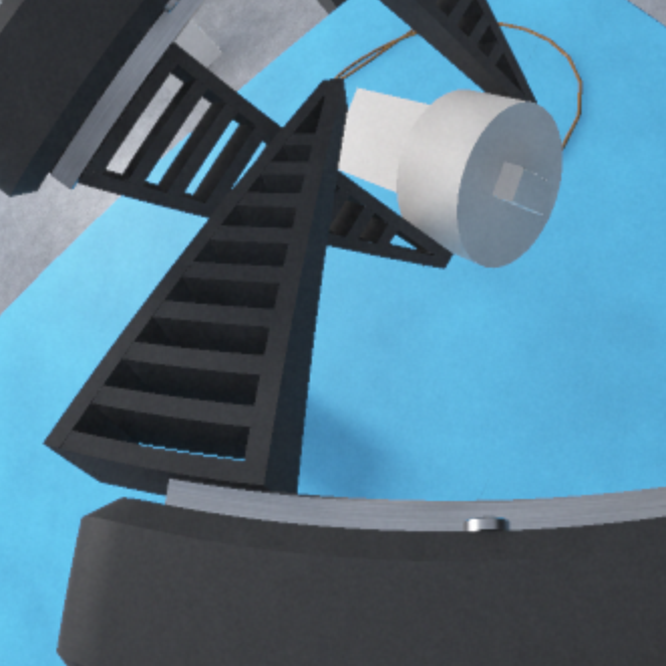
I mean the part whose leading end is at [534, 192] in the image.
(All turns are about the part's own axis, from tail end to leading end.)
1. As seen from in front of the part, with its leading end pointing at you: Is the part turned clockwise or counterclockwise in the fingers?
counterclockwise
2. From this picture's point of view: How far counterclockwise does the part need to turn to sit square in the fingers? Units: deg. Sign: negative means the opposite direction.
-14
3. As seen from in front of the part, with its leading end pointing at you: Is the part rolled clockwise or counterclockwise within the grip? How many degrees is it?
counterclockwise, 14°
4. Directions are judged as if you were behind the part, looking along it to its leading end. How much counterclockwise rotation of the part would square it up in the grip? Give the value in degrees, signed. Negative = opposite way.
14
